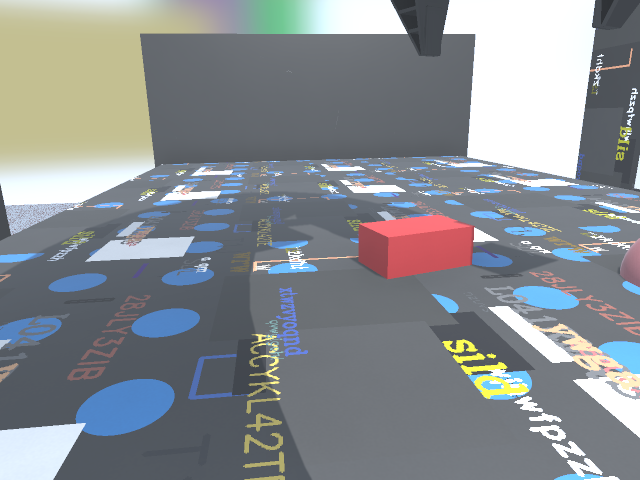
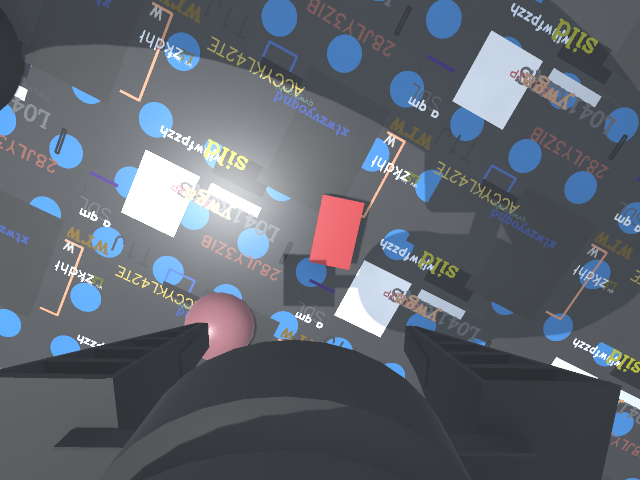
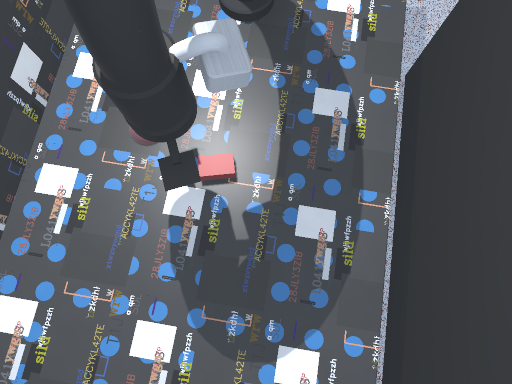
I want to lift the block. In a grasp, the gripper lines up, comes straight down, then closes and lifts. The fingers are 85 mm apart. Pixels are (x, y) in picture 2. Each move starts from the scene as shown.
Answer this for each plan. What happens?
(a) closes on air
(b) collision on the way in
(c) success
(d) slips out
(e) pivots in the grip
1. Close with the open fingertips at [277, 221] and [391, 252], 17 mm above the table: c
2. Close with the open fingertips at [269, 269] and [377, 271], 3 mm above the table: d
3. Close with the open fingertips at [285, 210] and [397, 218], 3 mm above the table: c
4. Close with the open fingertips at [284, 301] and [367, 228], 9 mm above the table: d
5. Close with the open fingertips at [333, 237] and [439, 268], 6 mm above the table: b
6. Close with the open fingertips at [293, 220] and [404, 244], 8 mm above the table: c
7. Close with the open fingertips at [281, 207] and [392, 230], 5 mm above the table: c
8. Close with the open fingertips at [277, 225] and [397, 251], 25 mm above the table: a
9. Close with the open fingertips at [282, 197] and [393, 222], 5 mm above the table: c
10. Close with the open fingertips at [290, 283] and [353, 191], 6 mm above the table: c
